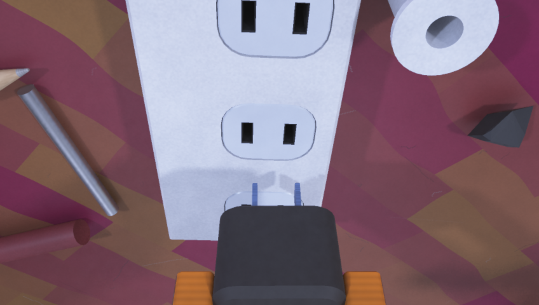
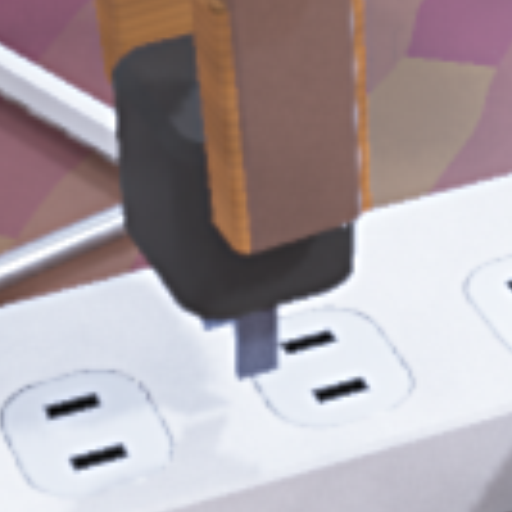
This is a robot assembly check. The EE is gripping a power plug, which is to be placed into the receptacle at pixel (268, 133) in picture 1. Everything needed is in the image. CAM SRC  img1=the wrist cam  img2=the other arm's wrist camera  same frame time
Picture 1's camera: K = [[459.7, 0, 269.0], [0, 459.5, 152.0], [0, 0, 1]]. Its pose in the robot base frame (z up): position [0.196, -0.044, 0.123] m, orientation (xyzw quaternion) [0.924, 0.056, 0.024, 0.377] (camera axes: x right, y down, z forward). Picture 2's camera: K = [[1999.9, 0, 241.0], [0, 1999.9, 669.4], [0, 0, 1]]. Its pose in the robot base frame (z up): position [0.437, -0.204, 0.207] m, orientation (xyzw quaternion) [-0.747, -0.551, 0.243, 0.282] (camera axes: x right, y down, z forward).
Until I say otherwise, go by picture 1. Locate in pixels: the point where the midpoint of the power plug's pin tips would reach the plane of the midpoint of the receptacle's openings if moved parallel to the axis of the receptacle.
(275, 166)
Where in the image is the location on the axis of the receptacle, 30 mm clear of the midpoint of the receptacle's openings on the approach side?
(268, 213)
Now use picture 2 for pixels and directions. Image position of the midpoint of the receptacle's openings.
(324, 365)
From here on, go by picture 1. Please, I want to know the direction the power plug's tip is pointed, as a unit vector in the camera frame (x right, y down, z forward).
[-0.01, -0.68, 0.74]
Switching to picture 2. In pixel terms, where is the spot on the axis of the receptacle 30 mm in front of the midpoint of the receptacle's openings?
(319, 193)
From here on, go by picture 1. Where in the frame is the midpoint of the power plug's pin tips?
(276, 189)
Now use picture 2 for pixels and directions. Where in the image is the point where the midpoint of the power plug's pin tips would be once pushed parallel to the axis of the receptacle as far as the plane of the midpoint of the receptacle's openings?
(243, 401)
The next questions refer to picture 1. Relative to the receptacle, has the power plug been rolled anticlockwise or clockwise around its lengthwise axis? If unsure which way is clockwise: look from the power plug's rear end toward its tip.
Anticlockwise
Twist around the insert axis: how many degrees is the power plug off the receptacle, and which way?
2°, counterclockwise
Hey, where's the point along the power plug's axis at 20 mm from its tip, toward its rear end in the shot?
(277, 242)
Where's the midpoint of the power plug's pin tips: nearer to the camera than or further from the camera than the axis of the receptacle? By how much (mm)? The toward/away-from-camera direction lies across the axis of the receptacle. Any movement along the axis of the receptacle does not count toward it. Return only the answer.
14.2 mm further
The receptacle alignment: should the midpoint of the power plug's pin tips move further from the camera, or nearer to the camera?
Nearer
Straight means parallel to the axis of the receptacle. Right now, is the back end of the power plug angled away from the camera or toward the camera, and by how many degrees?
Toward the camera, 2 degrees
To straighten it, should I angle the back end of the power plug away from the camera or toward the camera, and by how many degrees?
Away from the camera, 2 degrees
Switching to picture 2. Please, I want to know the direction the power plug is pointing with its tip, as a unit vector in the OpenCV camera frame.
[0.02, 0.70, 0.72]
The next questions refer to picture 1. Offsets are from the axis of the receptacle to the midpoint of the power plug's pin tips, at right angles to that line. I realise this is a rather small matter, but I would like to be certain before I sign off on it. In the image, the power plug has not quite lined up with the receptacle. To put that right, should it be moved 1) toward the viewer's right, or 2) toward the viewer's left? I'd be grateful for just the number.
2
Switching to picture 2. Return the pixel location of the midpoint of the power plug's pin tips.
(240, 349)
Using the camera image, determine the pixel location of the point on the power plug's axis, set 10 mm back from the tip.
(238, 291)
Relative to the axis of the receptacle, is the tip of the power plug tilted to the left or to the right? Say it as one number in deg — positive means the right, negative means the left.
-2
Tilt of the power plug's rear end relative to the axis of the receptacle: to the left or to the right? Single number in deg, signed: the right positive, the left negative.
2
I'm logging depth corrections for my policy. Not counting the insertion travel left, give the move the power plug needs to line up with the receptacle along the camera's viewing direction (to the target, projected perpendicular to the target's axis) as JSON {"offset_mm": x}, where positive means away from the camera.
{"offset_mm": 7.5}
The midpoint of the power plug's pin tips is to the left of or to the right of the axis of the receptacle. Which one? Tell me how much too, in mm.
12.3 mm left
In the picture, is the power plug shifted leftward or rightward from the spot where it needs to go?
It's shifted leftward.
